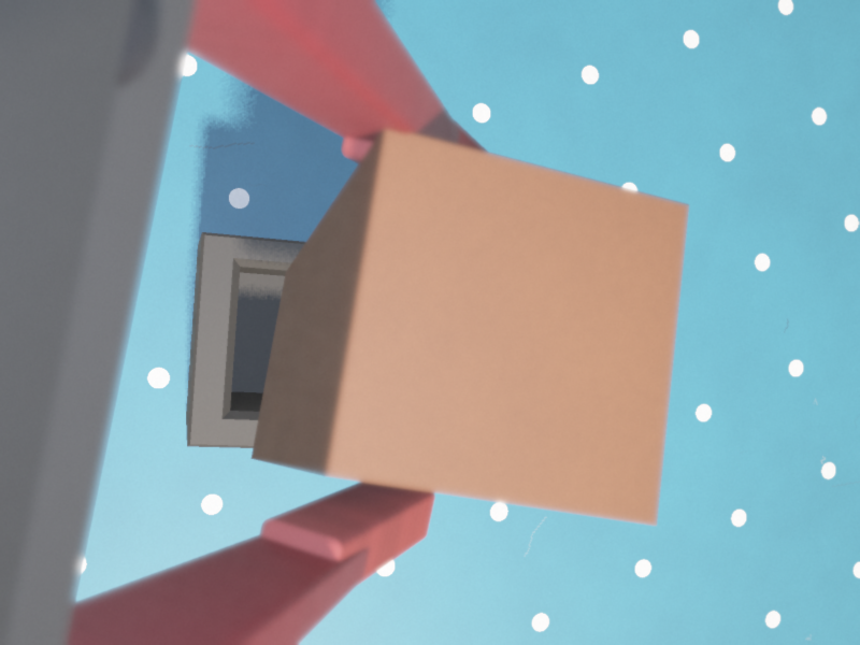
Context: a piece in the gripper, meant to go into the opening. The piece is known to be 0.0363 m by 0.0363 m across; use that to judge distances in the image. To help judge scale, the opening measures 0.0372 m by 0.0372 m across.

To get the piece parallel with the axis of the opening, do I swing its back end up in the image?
no
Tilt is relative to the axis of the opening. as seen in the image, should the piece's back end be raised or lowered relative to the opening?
it should be lowered.
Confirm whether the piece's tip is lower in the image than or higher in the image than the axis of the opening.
lower
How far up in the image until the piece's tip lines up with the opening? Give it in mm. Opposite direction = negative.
4.2
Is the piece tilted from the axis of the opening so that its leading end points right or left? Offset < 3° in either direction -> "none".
none
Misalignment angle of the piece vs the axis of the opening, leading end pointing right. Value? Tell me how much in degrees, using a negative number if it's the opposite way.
-0.7
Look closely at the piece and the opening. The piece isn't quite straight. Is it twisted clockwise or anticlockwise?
clockwise
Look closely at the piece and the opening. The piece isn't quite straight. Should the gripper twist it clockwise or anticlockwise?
anticlockwise
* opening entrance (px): (308, 343)
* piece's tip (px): (360, 380)
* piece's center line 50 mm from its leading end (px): (433, 357)
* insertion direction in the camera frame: [-0.28, -0.03, 0.96]
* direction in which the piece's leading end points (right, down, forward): [-0.28, 0.13, 0.95]
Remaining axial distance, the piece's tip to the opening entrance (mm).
Unclear when looking along the axis: roughly 45 to 69 mm. A side view would settle it.
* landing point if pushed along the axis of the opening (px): (315, 359)
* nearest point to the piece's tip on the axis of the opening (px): (350, 359)
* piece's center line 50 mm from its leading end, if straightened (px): (430, 413)
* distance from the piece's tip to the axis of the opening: 4.6 mm
